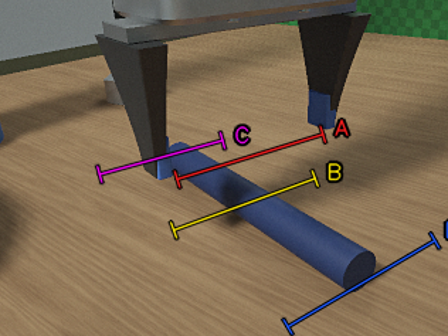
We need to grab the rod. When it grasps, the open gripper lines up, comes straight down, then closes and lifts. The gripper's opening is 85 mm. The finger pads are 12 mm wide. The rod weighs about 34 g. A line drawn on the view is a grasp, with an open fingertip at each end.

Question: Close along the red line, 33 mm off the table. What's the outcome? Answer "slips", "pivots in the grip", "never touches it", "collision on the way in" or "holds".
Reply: never touches it
